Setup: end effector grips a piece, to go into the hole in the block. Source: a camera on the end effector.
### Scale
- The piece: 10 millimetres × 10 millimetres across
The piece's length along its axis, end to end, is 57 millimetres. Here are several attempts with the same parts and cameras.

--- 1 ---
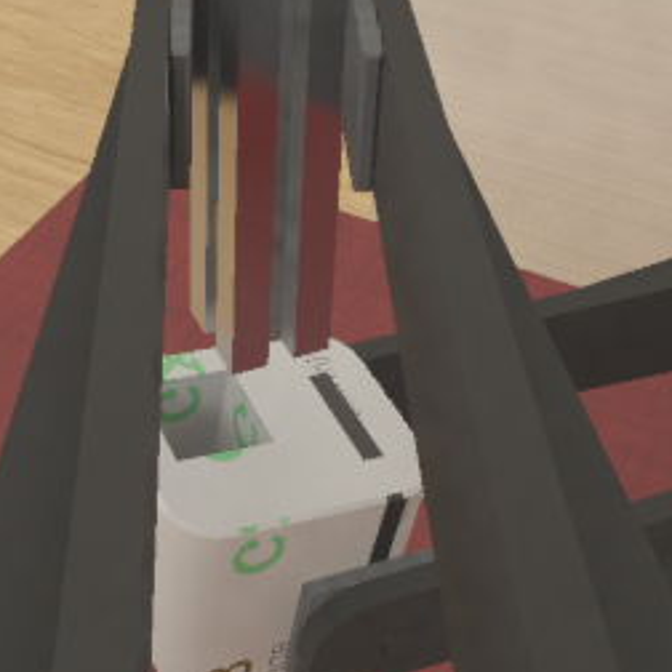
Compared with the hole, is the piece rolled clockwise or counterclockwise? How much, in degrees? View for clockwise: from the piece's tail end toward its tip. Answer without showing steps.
Clockwise, 1°

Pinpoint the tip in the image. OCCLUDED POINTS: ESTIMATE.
(258, 329)

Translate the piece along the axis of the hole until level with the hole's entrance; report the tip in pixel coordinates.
(240, 405)

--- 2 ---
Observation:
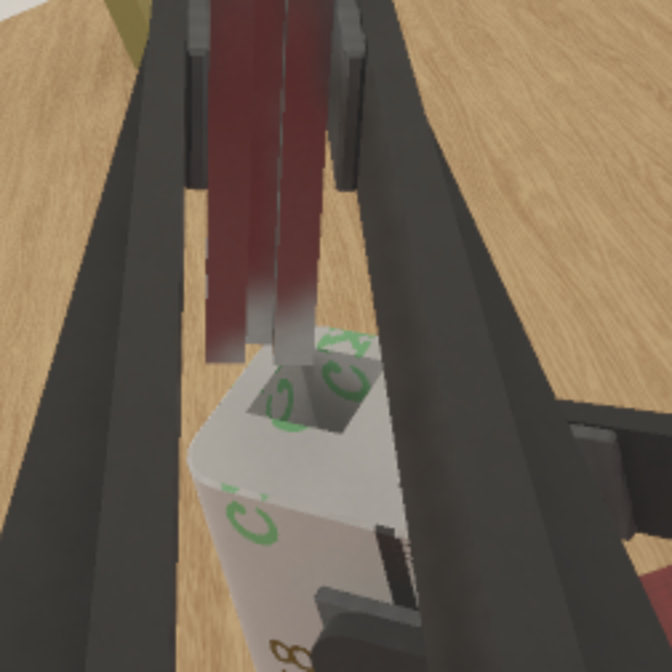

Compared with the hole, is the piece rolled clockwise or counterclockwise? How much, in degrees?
Counterclockwise, 31°

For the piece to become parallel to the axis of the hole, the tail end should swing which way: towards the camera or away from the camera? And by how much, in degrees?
Away, 5°

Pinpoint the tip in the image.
(257, 329)

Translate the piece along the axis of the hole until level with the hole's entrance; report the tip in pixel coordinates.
(271, 379)

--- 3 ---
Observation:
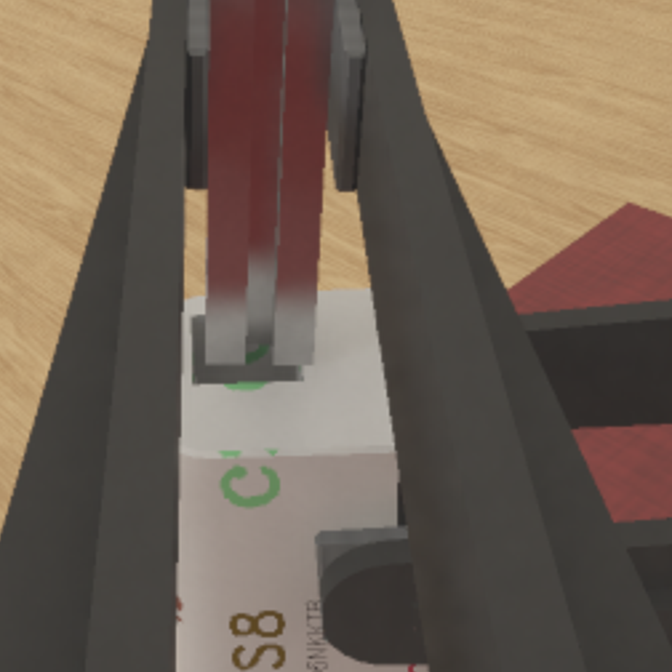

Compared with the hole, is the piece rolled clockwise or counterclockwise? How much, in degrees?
Clockwise, 1°

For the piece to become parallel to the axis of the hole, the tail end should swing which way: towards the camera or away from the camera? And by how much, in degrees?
Away, 2°

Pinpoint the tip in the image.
(257, 329)

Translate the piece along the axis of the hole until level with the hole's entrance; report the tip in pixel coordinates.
(258, 340)

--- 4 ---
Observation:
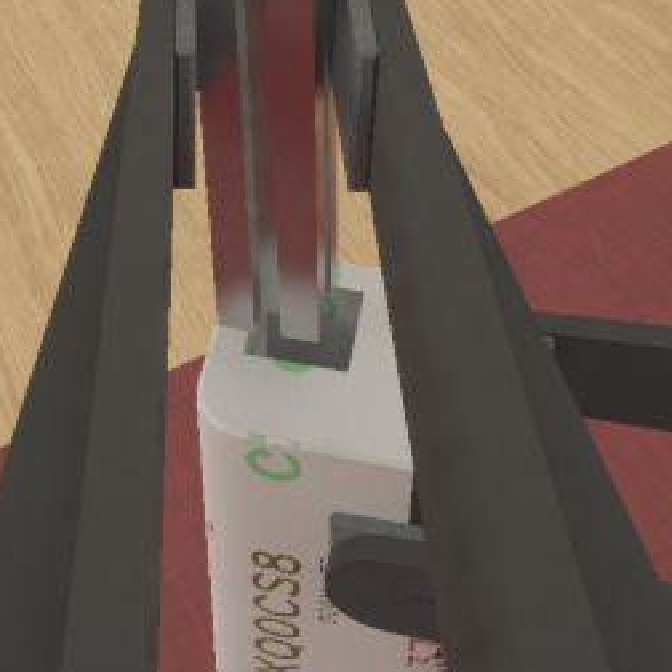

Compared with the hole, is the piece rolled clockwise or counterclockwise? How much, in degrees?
Clockwise, 1°

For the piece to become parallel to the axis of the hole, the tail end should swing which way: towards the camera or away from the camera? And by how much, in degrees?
Towards, 1°

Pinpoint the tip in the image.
(278, 295)

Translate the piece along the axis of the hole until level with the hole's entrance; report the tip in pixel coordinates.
(278, 316)

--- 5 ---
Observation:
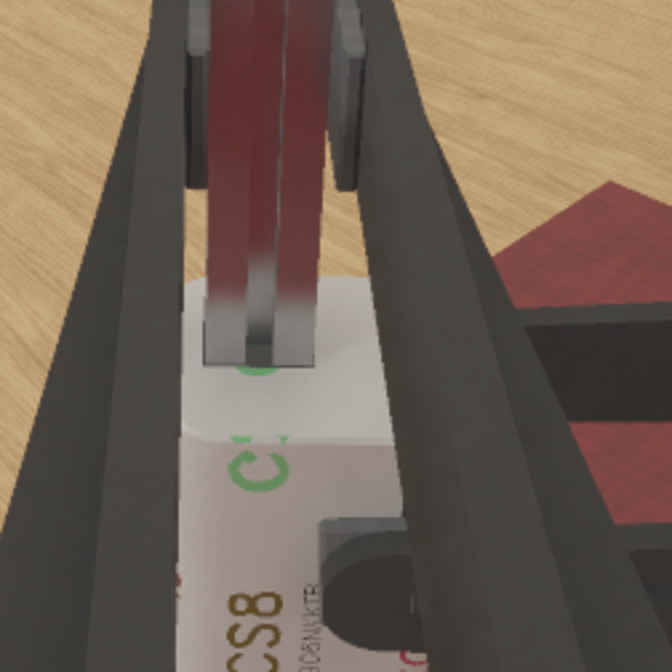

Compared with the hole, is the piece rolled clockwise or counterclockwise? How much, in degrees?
0°

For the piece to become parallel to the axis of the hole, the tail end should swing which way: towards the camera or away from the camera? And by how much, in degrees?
0°

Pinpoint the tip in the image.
(257, 329)

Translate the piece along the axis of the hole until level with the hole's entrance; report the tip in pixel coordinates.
(257, 330)

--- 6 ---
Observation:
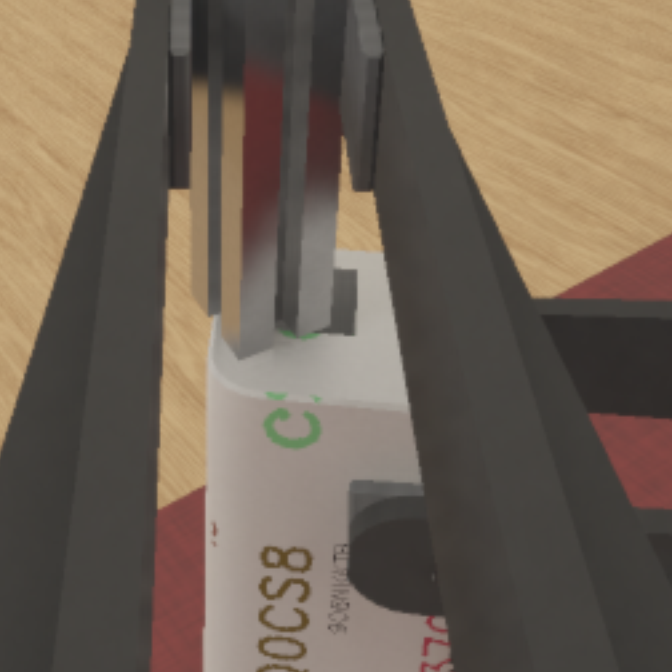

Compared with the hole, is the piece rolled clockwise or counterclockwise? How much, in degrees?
Counterclockwise, 34°

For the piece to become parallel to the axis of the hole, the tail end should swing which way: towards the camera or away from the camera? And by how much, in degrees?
Away, 6°

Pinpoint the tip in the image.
(259, 309)

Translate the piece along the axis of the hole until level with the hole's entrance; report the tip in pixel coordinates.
(259, 316)

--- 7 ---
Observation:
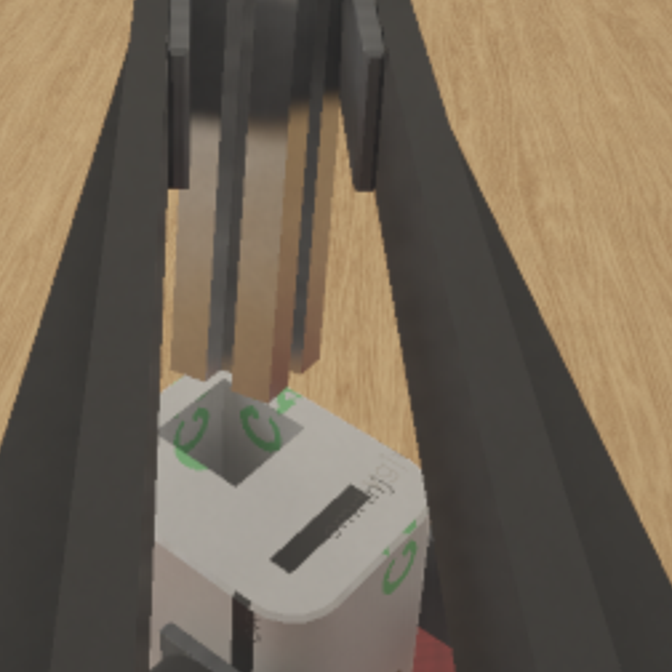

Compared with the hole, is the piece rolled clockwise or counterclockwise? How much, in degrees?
Counterclockwise, 11°

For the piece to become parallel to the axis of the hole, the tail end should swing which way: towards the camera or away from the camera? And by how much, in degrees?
Towards, 14°

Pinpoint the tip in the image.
(245, 364)

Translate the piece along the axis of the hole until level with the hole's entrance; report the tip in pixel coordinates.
(243, 454)

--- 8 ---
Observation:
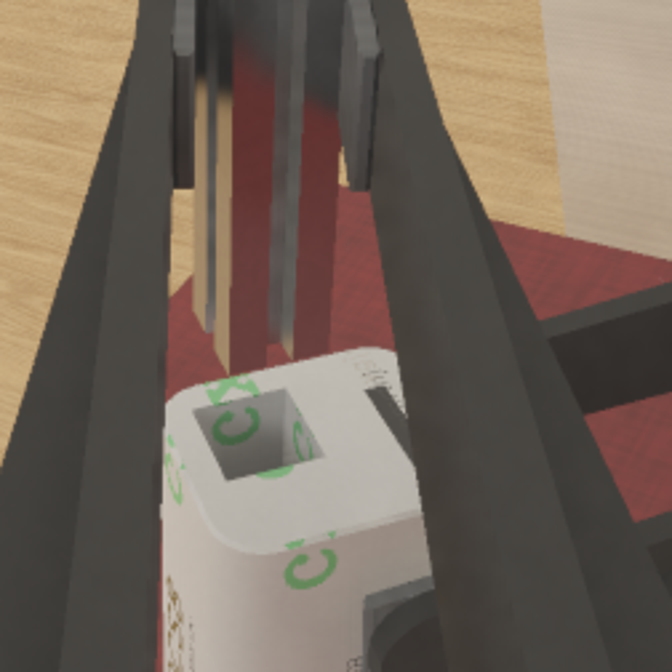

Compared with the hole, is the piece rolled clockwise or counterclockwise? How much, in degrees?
0°

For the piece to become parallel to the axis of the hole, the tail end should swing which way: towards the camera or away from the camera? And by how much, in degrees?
0°

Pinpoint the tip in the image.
(259, 330)

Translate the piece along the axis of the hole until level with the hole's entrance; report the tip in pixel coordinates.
(256, 431)
